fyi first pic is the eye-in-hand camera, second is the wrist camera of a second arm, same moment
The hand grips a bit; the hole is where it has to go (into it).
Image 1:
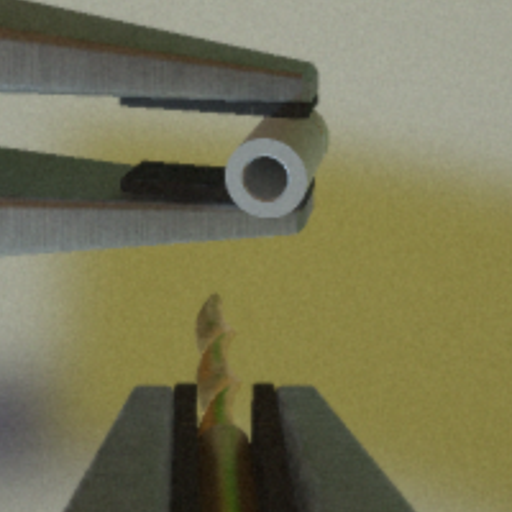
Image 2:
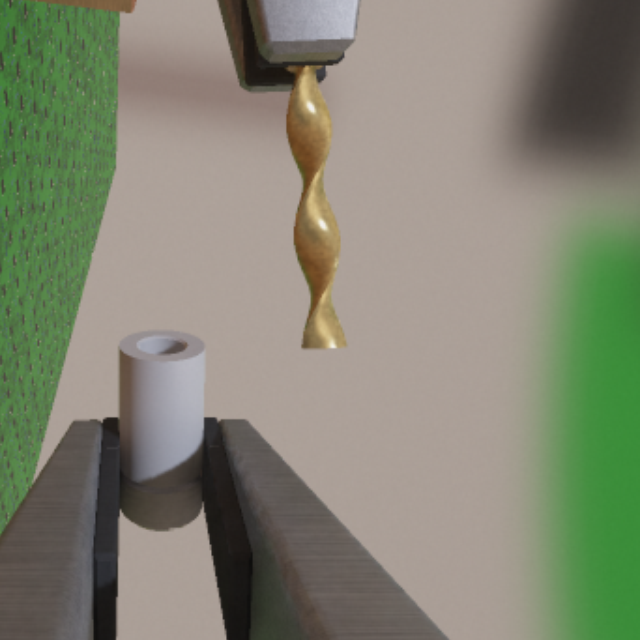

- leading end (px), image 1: [214, 312]
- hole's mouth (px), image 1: [265, 178]
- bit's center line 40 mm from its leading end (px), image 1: [225, 469]
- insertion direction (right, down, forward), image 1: [0.23, -0.25, 0.94]
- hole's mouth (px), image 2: [162, 344]
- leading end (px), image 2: [324, 347]
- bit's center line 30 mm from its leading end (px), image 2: [307, 108]
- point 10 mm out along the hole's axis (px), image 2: [162, 271]
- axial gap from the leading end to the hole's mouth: 2 mm
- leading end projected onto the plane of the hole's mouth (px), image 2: [323, 363]
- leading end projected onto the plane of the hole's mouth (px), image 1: [218, 305]

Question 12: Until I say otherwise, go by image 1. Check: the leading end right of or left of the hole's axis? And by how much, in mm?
left, 7 mm

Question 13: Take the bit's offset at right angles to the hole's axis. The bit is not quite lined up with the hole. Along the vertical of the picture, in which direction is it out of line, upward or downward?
Downward

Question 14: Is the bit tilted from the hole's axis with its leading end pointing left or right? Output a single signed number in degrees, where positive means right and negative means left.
-16

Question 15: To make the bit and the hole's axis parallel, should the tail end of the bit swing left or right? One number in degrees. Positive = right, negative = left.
-16

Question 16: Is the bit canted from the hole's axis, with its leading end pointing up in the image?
no

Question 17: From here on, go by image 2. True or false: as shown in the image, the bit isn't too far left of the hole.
True

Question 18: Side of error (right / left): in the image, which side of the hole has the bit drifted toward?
Right

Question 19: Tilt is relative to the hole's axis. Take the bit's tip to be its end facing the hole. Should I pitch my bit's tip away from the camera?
Yes.

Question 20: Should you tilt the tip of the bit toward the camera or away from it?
away

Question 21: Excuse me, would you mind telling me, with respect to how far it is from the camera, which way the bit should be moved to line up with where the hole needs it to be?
Farther from the camera

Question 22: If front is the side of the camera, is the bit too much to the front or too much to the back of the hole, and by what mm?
Too much to the front, 3 mm.
